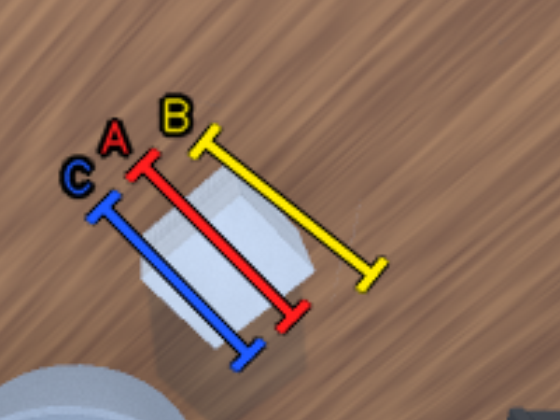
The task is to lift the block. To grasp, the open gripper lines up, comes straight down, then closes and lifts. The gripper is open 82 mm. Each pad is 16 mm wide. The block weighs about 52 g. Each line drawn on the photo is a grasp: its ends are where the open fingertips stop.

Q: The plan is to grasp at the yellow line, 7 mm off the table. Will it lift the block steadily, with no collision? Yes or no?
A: No
